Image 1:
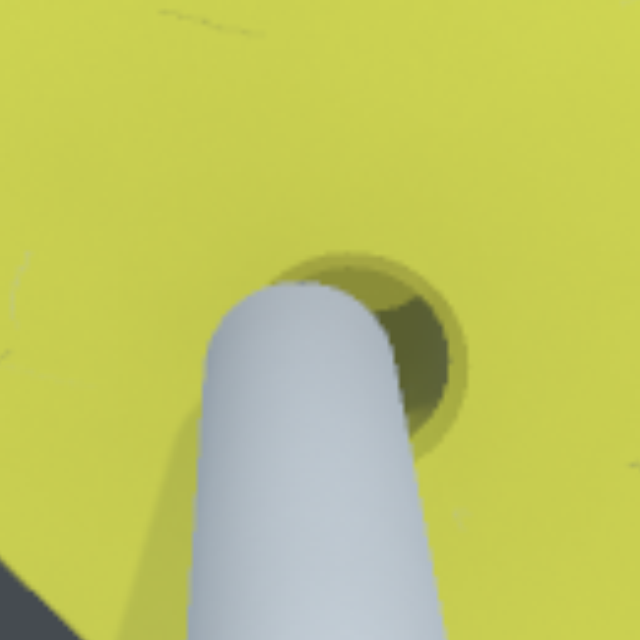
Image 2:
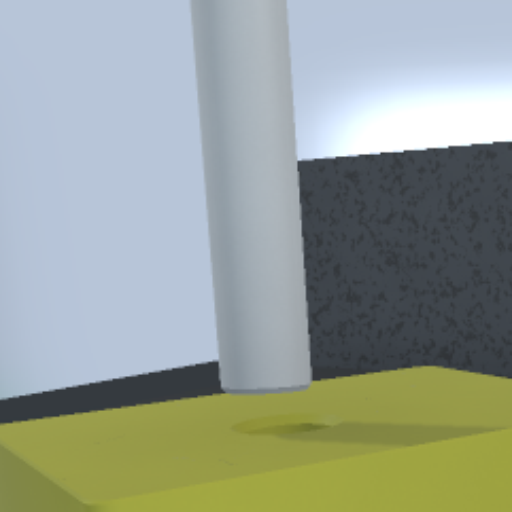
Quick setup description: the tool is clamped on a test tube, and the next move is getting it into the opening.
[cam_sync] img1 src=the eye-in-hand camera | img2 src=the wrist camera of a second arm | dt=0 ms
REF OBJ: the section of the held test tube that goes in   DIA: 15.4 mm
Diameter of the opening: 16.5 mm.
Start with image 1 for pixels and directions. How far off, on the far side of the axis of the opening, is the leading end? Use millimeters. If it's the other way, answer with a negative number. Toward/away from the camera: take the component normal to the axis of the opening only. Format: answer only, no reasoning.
-1.0
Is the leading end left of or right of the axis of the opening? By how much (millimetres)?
4.2 mm left
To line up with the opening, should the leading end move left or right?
Right
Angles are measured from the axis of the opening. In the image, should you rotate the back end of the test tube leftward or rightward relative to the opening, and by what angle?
Leftward, 4.1°
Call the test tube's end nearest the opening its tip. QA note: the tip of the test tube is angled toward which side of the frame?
Left
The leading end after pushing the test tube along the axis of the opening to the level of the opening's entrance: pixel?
x=303, y=348
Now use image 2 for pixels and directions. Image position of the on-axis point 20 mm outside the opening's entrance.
x=276, y=310
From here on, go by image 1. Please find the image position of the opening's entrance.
x=351, y=368
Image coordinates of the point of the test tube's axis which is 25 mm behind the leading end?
x=305, y=474
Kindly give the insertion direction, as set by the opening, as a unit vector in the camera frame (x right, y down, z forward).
[0.00, -0.40, 0.92]
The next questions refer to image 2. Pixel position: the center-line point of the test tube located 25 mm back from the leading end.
x=256, y=242
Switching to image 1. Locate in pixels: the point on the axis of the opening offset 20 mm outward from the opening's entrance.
x=342, y=443
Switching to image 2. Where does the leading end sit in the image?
x=267, y=390
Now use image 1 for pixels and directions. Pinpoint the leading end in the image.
x=299, y=371
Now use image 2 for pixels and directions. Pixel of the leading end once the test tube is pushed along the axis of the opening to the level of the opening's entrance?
x=271, y=428
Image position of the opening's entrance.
x=287, y=423
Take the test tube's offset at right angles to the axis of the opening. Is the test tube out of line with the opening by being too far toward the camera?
Yes
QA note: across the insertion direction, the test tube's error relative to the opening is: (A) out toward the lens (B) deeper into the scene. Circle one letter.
A
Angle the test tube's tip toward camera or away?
away
